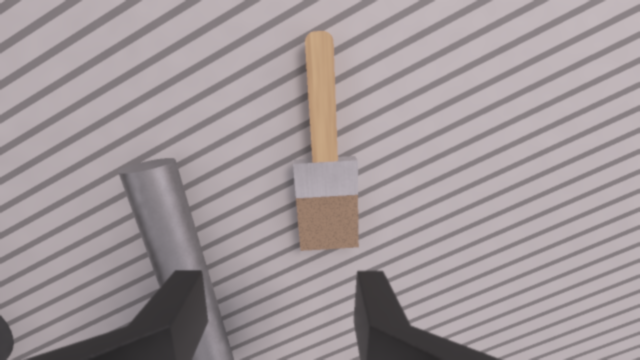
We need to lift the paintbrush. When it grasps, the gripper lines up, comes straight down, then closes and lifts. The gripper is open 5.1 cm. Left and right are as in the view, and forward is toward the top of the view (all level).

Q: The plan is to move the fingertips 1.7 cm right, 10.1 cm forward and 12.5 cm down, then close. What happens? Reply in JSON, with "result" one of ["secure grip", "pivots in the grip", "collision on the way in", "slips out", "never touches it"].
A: {"result": "secure grip"}

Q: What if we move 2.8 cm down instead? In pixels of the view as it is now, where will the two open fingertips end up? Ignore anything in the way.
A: [227, 252] and [346, 252]

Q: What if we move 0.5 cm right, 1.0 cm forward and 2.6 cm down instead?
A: [235, 234] and [358, 235]

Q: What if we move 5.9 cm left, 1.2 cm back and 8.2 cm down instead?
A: [156, 222] and [240, 223]
